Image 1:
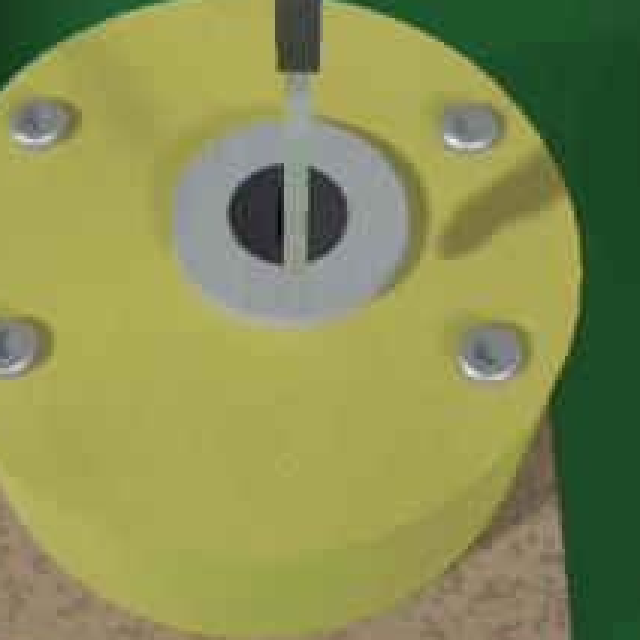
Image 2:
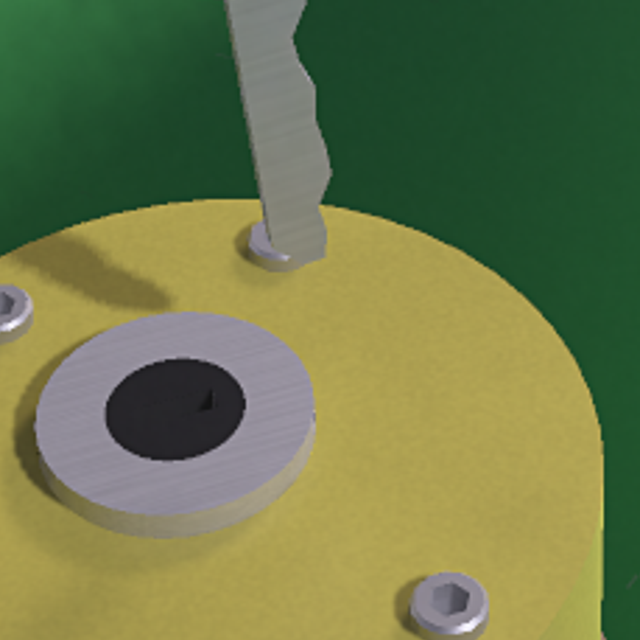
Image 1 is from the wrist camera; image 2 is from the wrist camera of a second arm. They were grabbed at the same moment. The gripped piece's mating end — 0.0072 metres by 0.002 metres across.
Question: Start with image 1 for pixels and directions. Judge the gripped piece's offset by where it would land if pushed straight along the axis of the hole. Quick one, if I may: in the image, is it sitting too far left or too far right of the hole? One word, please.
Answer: right
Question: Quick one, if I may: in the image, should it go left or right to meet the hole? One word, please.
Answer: left
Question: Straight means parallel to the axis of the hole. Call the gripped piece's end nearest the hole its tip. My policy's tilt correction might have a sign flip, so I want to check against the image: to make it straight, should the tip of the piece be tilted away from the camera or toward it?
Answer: The tip should be tilted away from the camera.
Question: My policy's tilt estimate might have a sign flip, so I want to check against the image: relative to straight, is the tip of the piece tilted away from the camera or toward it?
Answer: The tip is tilted toward the camera.
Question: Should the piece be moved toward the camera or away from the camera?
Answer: away from the camera
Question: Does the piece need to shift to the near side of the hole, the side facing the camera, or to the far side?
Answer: far
